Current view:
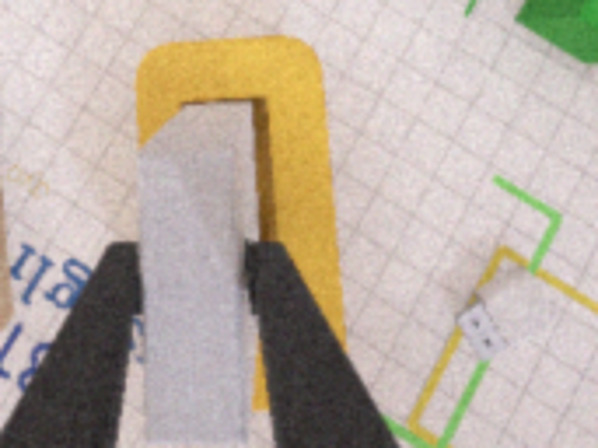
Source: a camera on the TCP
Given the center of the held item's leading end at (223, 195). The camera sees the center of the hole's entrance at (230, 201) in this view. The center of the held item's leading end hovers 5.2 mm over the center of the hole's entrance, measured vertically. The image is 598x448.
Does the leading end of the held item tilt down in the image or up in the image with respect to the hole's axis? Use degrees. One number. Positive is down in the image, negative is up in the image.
-1.9

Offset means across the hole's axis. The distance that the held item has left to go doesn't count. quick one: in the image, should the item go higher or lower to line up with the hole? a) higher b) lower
b

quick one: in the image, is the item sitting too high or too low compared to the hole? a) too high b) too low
a

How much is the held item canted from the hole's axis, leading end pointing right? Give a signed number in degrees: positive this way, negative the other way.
6.3

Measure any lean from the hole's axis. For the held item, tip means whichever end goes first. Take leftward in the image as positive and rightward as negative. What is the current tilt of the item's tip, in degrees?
-6.3°

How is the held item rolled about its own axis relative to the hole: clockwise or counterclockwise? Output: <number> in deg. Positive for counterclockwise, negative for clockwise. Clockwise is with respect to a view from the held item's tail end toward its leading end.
-1.2

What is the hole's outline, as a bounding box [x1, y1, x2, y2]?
[180, 95, 283, 312]

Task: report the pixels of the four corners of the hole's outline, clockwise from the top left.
(180, 101), (267, 95), (283, 306), (192, 312)

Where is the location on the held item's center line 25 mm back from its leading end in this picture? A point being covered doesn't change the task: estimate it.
(214, 223)

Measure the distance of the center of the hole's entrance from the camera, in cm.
21.1 cm

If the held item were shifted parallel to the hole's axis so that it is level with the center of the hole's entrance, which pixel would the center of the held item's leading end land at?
(222, 191)

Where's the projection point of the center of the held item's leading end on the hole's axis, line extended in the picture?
(231, 206)
